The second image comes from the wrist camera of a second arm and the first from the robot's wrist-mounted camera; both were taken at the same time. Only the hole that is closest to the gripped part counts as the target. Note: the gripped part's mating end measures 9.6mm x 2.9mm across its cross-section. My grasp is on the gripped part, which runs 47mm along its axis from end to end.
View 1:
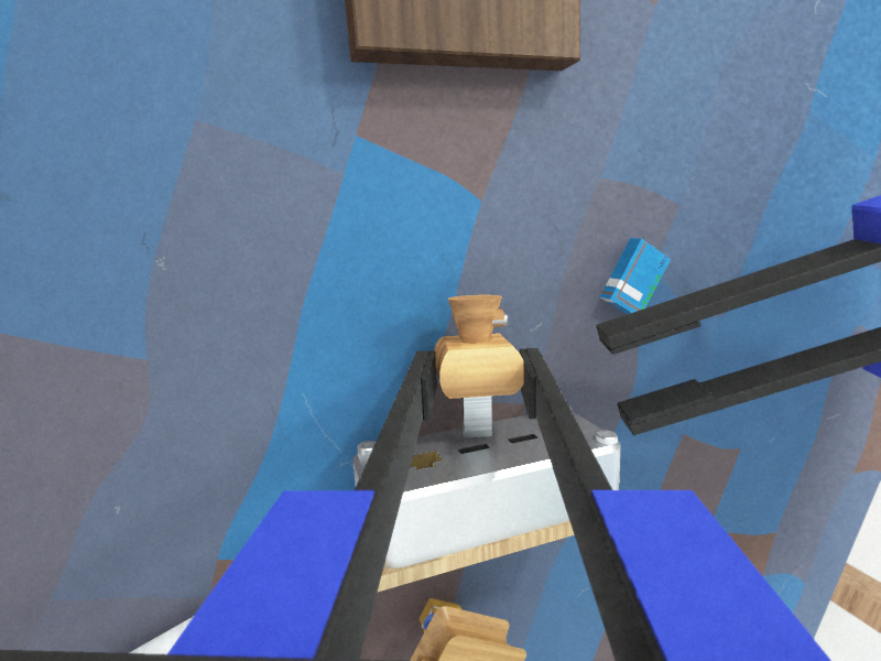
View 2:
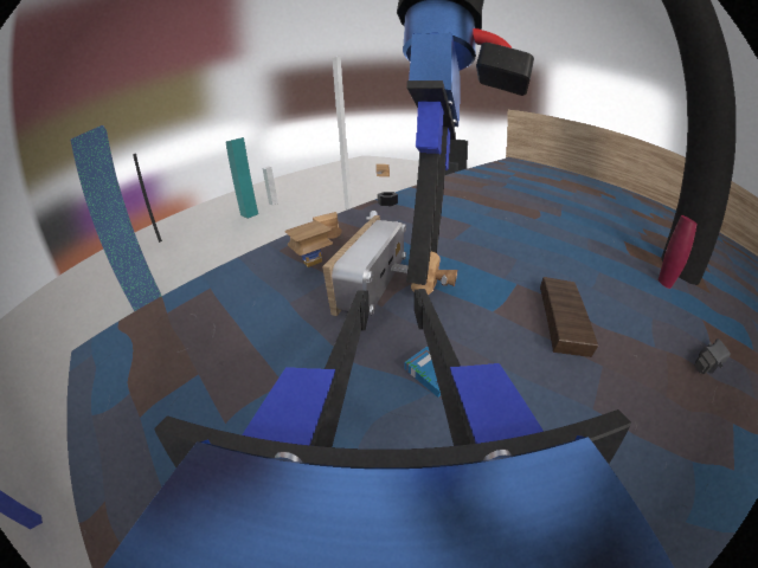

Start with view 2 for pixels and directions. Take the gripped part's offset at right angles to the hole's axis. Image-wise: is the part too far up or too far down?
Too far down

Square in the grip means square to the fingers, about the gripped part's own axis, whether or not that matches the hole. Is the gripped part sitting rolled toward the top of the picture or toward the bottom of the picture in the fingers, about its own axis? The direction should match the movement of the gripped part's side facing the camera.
Down

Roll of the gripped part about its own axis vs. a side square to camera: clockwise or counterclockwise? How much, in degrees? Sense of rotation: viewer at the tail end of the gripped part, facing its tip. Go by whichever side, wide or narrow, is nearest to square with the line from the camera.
Unclear from this view: probably between 5 degrees counterclockwise and 48 degrees counterclockwise. I'd look again from closer, or from another side.

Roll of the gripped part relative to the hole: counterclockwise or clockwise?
Clockwise
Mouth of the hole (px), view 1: (473, 448)
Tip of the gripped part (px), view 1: (477, 435)
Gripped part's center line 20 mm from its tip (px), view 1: (476, 379)
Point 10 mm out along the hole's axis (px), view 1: (472, 420)
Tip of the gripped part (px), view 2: (392, 266)
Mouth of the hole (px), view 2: (390, 260)
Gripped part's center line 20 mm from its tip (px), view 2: (419, 271)
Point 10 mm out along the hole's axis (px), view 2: (403, 262)
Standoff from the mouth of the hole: 2.5 mm
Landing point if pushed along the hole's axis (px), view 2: (389, 266)
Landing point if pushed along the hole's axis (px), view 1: (477, 442)
